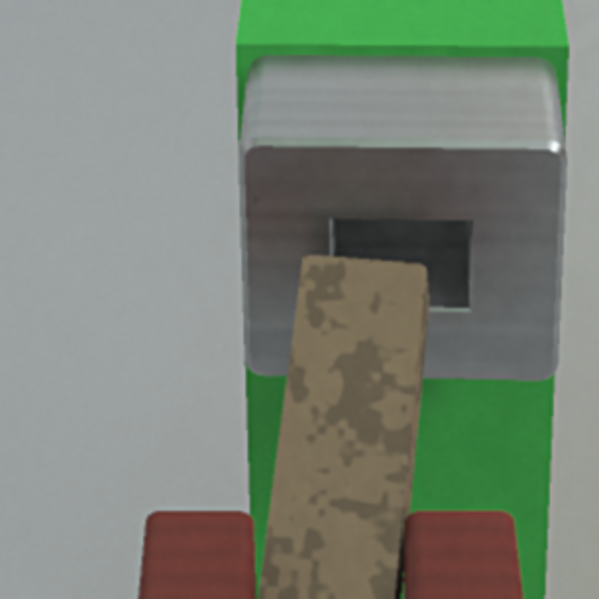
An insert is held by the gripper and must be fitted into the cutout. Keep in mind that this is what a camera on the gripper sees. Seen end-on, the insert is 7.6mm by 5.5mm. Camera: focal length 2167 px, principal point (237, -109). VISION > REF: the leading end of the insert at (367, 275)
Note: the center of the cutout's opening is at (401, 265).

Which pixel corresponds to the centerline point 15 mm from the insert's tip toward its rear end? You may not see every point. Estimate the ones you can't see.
(340, 511)

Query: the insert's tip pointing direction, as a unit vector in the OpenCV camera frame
[0.14, -0.83, 0.55]

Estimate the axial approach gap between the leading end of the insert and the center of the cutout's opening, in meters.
0.002 m

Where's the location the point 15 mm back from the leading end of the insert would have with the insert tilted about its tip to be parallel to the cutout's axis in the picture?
(365, 431)

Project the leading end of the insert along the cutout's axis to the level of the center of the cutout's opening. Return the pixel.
(367, 259)

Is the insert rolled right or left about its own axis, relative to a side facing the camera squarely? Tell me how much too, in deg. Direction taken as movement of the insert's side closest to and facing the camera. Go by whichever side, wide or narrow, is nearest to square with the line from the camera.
Left, 6.0 degrees

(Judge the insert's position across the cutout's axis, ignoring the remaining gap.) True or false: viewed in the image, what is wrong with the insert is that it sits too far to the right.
False

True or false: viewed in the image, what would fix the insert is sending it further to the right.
True

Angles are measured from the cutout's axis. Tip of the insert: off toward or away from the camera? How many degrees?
Toward, 31.0°

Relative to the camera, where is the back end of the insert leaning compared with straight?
Away from the camera

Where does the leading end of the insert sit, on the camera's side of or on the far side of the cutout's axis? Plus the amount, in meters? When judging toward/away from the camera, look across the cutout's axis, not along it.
0.000 m

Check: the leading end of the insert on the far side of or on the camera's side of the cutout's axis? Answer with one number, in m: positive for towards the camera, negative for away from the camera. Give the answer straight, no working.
0.000
